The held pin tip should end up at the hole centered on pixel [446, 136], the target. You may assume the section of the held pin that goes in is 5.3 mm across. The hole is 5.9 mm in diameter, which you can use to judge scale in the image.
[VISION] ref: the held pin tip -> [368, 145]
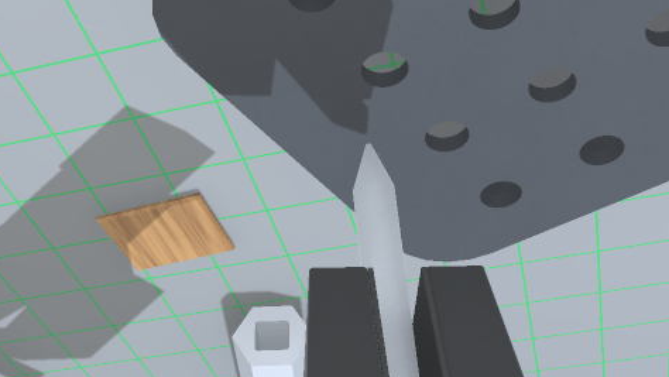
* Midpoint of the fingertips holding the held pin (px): [389, 321]
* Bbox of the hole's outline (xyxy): [424, 121, 469, 151]
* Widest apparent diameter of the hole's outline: 45 px
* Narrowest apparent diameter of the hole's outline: 30 px
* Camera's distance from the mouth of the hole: 14.3 cm
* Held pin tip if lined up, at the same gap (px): [447, 146]
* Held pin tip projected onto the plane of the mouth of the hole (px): [368, 135]
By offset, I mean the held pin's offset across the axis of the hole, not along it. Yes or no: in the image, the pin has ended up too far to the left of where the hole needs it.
Yes
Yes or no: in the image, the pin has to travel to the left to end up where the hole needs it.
No
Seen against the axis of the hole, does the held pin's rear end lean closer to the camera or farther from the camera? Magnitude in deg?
Closer, 3 degrees
